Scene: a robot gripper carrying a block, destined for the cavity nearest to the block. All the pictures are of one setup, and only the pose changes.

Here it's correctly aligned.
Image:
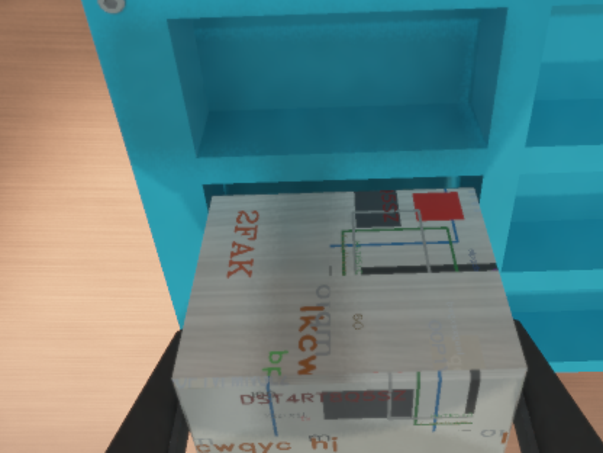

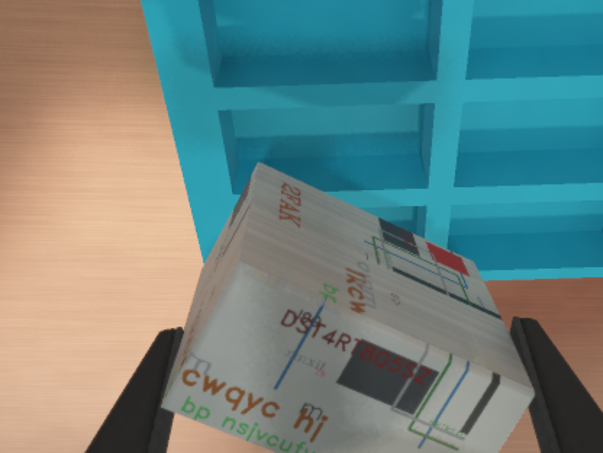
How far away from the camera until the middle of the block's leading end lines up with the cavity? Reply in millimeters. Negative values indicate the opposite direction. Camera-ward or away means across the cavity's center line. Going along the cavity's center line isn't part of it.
1

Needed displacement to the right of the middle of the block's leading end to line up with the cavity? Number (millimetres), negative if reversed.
-2

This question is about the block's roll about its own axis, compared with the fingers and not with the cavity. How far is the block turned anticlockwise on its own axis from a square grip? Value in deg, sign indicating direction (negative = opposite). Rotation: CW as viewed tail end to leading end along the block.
-30

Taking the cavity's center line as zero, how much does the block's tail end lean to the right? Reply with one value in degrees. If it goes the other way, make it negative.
2

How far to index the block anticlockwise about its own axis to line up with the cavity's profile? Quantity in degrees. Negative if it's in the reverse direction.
30

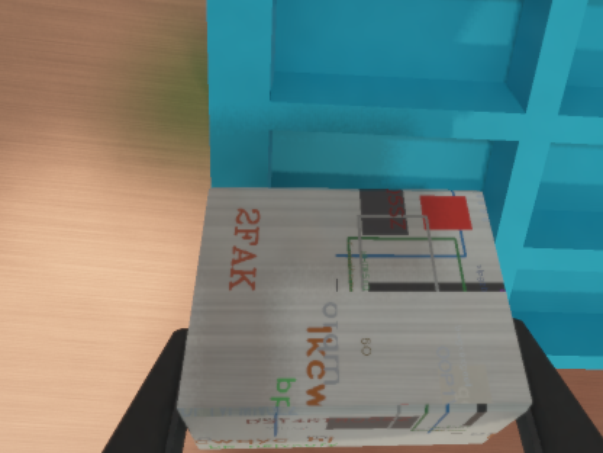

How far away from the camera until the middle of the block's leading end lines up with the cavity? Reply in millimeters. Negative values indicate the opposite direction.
6

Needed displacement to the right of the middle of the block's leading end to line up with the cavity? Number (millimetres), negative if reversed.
11

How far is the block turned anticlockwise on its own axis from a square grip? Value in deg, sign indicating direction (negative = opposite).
-6

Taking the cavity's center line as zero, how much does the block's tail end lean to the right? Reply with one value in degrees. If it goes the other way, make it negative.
-2

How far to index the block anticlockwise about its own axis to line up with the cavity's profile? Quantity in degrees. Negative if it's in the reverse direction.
0

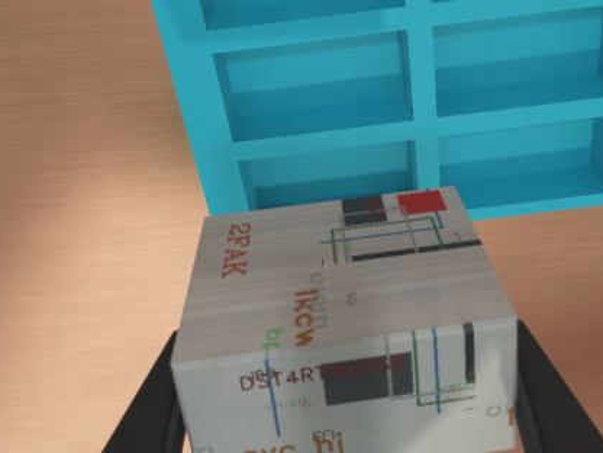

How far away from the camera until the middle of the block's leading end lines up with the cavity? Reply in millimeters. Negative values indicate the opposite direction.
-9

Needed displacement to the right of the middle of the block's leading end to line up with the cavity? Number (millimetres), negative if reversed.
-3

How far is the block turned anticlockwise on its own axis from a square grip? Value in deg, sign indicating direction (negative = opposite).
3

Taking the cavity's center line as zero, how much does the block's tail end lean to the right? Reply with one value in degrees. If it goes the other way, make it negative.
2

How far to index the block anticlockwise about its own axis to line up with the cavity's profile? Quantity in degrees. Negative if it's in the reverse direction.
2

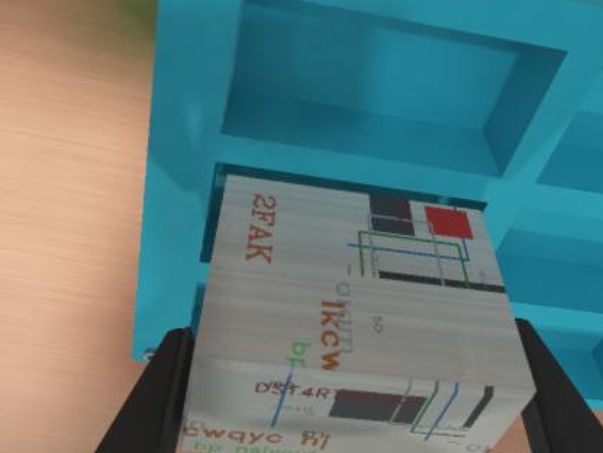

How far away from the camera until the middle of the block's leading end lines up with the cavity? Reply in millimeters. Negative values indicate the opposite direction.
0

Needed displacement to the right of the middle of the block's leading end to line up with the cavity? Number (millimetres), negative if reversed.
-1

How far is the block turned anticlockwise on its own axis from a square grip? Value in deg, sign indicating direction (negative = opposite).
-15

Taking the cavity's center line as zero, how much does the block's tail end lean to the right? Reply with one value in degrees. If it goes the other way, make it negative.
0

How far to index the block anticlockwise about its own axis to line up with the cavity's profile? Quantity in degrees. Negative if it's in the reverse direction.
0

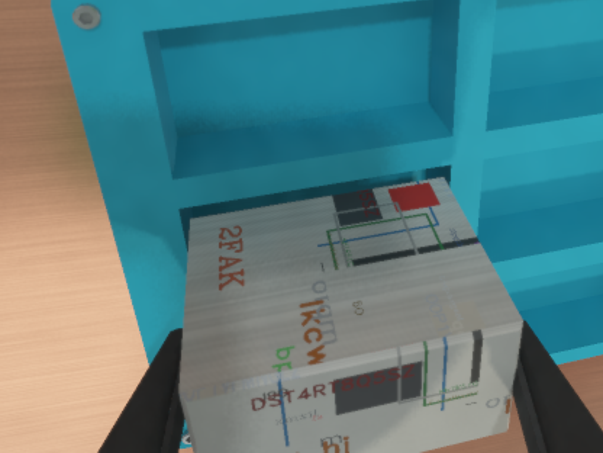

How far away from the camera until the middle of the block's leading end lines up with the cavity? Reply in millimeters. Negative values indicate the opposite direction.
0

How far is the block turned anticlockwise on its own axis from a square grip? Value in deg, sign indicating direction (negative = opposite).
1

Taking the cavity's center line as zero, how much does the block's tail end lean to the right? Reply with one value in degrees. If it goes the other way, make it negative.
0

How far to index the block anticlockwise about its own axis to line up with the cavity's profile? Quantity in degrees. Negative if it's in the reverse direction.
0
